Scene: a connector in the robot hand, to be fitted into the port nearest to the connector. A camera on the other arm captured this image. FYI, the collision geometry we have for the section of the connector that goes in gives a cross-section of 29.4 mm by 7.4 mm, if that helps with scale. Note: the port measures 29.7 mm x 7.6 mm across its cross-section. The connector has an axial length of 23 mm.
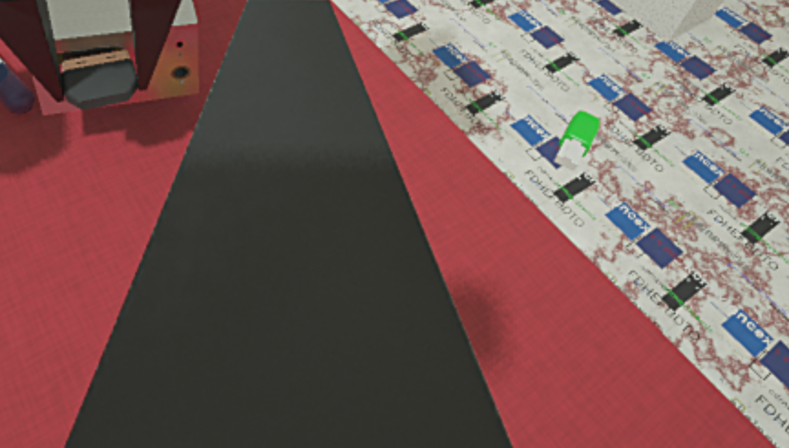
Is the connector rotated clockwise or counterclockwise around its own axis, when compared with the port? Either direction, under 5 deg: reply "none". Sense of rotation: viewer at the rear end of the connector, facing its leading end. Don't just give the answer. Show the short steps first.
Across its leading end, its midline runs from (62, 65) to (128, 54)
Matched to the port, that would run from (62, 65) to (128, 54)
So it's rolled about 0°
Answer: none
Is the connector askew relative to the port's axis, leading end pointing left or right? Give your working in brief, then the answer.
Leading end at (96, 59)
20 mm back along its center line: (103, 95)
If it were straight, that would be at (99, 92)
The difference has a component of 3.8 px right
At about 2.37 px/mm, that's 3.8 / 2.37 = 1.6 mm
Its rear end leans asin(1.6 / 20) = 5° that way, so its leading end points left
Answer: left
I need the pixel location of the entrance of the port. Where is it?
(88, 55)
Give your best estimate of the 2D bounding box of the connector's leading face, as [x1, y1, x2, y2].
[62, 50, 128, 69]
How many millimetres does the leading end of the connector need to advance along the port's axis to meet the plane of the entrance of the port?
3.5 mm
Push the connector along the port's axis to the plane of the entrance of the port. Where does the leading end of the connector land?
(95, 54)
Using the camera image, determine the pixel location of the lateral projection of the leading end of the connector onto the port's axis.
(89, 60)
